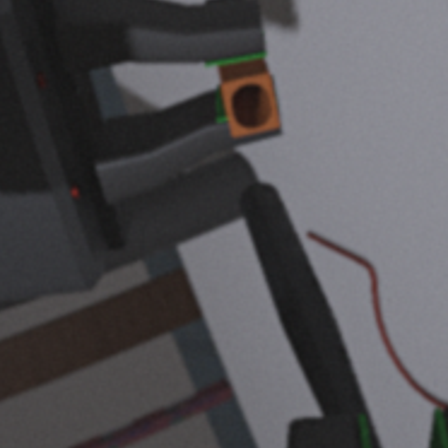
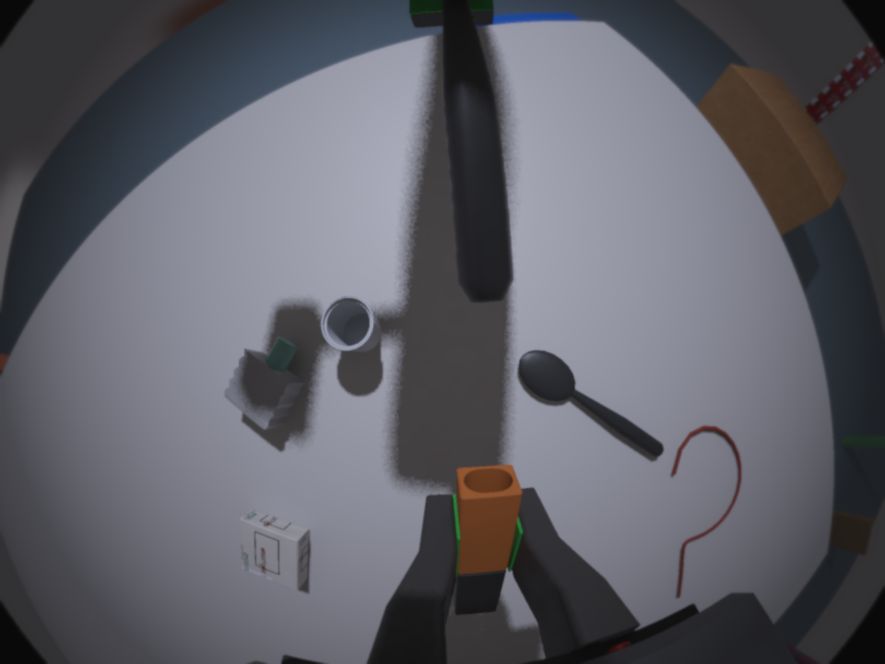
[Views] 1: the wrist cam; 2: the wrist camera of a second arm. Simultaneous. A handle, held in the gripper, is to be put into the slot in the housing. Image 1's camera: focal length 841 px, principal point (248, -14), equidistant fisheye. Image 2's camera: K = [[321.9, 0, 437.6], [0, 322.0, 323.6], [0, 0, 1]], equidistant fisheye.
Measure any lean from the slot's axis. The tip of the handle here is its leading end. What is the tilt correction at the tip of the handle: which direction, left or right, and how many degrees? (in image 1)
Right, 4.1°
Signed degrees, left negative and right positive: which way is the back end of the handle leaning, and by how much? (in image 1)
+4.1°
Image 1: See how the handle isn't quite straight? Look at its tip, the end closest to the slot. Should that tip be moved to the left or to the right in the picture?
Right
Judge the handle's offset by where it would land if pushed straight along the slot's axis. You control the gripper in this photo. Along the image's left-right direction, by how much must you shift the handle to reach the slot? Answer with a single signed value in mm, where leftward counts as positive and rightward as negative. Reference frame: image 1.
-3 mm
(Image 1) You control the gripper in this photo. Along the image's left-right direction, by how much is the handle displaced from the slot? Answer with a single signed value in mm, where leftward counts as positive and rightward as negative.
+3 mm
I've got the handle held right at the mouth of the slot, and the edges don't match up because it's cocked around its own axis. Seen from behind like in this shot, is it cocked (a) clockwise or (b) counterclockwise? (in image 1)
b
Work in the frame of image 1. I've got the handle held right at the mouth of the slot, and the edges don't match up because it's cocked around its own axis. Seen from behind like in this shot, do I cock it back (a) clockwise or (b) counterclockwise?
a
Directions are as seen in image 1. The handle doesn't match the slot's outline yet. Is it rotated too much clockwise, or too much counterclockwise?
It's rotated too much counterclockwise.
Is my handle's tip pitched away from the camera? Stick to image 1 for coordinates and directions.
Yes.
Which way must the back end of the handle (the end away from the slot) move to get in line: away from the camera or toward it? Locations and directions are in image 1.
Away from the camera
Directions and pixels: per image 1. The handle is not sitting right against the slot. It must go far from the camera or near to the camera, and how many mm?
Far from the camera, by 3 mm.
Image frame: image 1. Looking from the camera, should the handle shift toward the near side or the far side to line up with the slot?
Far side
